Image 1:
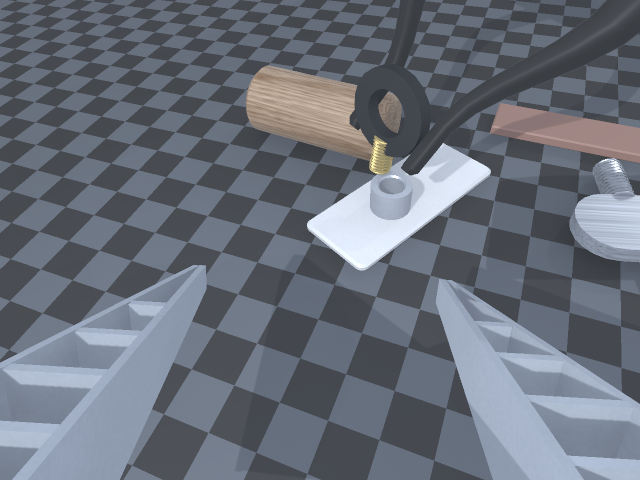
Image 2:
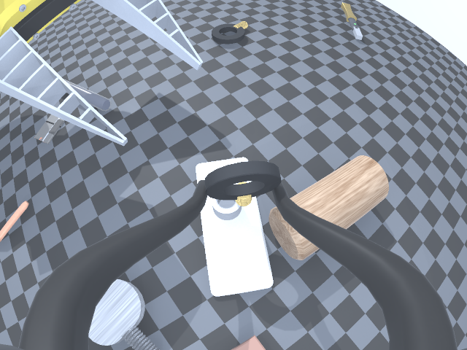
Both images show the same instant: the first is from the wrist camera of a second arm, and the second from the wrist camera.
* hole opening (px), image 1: x=391, y=184
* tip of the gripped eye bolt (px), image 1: x=379, y=168
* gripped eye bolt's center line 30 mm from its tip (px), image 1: x=394, y=92
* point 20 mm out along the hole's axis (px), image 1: x=395, y=137
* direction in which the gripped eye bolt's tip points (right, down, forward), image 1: [-0.07, 0.69, 0.72]
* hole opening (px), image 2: x=226, y=198
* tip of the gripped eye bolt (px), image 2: x=243, y=198
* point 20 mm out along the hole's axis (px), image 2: x=224, y=180
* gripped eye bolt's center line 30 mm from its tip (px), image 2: x=242, y=176
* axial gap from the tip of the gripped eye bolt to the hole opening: 1.7 mm
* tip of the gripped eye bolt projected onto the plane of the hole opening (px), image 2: x=243, y=200
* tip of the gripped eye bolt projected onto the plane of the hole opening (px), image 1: x=379, y=171

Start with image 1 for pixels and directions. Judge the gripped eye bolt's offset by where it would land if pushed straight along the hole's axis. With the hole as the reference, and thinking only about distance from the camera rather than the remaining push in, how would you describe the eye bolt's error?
Further from the camera than the target

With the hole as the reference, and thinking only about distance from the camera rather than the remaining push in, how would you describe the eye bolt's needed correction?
Closer to the camera

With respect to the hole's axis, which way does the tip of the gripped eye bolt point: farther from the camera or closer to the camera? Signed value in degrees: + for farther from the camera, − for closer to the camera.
-3

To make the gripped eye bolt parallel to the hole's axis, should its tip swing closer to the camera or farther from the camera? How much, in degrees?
farther, 3°

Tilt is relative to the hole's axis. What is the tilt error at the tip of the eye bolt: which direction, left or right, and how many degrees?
Left, 7°

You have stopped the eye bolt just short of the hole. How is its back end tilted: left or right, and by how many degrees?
Right, 7°

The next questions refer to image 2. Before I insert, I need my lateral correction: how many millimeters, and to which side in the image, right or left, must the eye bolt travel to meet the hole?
8.1 mm, left

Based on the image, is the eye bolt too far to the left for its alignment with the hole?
No
